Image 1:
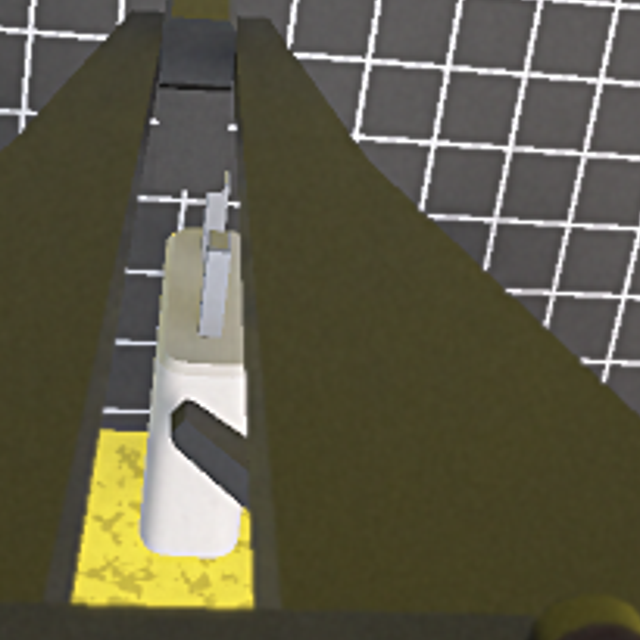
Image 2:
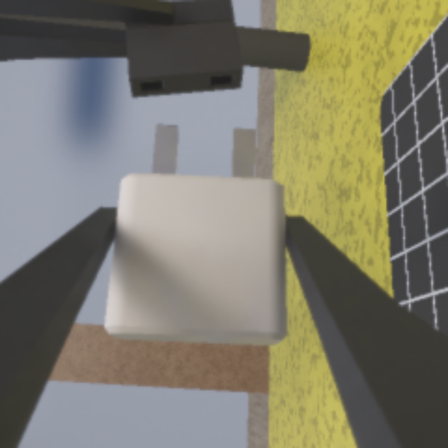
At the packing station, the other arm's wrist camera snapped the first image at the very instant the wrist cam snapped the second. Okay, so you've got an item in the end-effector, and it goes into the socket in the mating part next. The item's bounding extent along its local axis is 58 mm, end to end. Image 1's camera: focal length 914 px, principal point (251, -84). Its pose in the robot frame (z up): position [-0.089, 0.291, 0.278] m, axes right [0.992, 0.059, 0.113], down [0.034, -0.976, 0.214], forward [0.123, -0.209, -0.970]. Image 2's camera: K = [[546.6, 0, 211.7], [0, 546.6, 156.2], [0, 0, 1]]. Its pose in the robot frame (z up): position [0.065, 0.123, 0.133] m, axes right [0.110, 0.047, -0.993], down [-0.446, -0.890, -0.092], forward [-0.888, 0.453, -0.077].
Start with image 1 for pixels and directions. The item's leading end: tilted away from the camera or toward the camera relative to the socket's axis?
Away
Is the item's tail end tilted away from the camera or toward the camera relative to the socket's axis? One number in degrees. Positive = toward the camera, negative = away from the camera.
9.0
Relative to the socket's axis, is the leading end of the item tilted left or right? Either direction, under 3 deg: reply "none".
none
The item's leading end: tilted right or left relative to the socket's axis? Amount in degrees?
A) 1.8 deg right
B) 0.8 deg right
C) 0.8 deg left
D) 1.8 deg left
A
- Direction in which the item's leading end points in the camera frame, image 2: [0.04, -0.91, 0.41]
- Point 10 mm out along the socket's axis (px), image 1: (190, 173)
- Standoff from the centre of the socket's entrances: 19.9 mm
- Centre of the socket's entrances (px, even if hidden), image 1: (193, 126)
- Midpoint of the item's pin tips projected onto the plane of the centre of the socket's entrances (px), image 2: (198, 72)
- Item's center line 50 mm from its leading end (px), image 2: (197, 306)
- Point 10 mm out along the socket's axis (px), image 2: (190, 111)
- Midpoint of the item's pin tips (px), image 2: (205, 129)
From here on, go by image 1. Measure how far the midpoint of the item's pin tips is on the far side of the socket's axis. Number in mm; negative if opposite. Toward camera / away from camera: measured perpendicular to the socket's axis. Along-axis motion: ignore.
3.6
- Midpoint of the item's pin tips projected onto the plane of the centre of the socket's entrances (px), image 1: (226, 117)
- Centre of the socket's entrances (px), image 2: (186, 83)
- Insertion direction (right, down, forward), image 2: [-0.12, -0.89, 0.43]
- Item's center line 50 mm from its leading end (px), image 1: (194, 430)
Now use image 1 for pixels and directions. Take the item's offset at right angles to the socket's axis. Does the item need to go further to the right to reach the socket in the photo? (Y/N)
N
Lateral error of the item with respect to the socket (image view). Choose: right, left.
Right
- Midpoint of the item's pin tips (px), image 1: (219, 206)
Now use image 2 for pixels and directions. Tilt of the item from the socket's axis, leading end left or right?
Right
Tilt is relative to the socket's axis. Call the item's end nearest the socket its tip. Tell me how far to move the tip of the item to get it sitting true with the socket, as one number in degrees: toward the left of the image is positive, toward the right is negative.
9.1°
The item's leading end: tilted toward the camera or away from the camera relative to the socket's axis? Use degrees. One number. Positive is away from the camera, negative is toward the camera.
-1.4
